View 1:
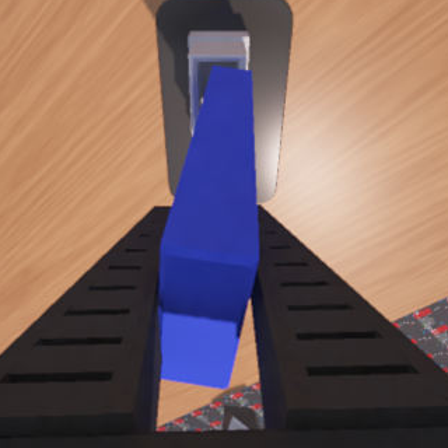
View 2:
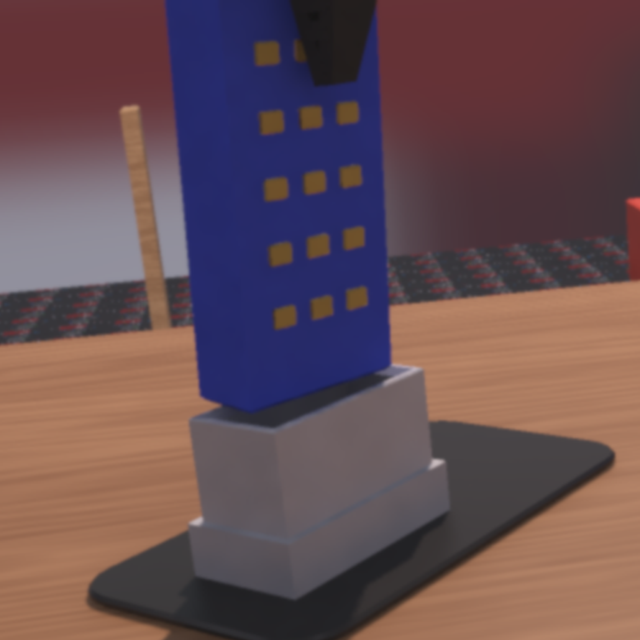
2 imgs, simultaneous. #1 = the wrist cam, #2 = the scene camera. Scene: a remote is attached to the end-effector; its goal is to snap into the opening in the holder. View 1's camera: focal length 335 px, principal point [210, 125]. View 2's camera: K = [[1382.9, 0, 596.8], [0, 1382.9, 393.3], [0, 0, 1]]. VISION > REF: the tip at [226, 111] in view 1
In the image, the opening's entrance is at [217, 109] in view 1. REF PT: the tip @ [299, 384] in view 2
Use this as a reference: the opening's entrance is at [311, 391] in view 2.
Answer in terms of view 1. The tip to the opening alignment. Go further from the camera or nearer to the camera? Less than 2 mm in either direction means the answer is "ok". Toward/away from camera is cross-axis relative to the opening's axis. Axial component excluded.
ok

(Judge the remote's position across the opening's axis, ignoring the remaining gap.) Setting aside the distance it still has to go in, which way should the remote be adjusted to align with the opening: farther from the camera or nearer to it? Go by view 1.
Nearer

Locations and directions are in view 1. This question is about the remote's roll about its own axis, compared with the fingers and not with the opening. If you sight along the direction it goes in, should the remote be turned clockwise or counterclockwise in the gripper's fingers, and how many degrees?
Counterclockwise, 6 degrees

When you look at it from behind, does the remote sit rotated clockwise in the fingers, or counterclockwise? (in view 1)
clockwise

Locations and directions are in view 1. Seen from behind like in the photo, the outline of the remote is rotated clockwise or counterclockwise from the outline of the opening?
clockwise
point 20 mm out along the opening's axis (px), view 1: [216, 133]
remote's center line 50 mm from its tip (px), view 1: [216, 192]
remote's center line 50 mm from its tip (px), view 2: [283, 130]
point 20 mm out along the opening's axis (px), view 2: [299, 292]
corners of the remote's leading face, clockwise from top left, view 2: [207, 400], [342, 359], [385, 369], [251, 413]
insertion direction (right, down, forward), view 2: [0.05, 0.96, 0.29]
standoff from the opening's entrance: 0.8 mm
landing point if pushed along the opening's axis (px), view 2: [300, 388]
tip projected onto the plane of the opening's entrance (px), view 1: [226, 111]

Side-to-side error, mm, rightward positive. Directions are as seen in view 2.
-2.1 mm

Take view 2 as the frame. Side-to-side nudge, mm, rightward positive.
2.1 mm
